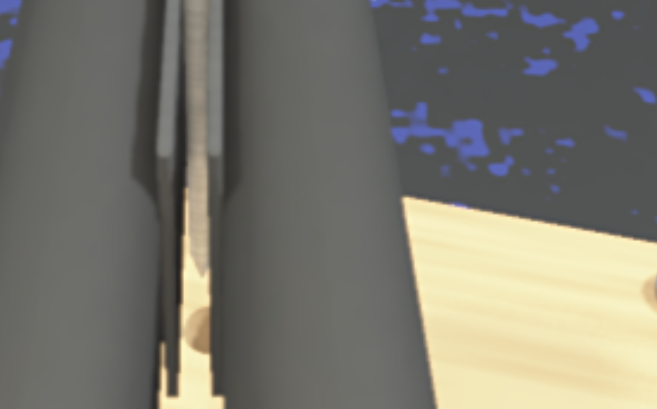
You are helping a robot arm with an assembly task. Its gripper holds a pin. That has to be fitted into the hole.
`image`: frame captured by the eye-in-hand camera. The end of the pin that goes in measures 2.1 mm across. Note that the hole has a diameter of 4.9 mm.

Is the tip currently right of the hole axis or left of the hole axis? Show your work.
Tip at [202, 277], hole at [211, 327]
Gap along the axis ≈ 7.3 mm
Pushed straight in, it lands at [204, 339]
Its miss has a component of 7.7 px left
Scale that way ≈ 11.64 px/mm
Offset = 7.7 / 11.64 = 0.7 mm
=> left

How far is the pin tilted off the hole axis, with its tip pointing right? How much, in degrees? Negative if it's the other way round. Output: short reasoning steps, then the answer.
Tip at [202, 277]
20 mm back along its center line: [199, 92]
If it were straight, that would be at [197, 87]
The difference has a component of 1.8 px right
At about 13.05 px/mm, that's 1.8 / 13.05 = 0.1 mm
Its rear end leans asin(0.1 / 20) = 0° that way
=> 0

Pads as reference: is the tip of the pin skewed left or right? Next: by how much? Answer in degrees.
0 degrees

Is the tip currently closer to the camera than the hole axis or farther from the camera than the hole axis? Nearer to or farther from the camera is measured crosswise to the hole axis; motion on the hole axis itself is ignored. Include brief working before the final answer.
Tip at [202, 277], hole at [211, 327]
Gap along the axis ≈ 7.3 mm
Pushed straight in, it lands at [204, 339]
Its miss has a component of 10.6 px closer to the camera
Scale that way ≈ 10.04 px/mm
Offset = 10.6 / 10.04 = 1.1 mm
=> closer

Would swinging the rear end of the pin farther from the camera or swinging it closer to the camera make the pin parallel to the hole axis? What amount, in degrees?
farther, 1 degree
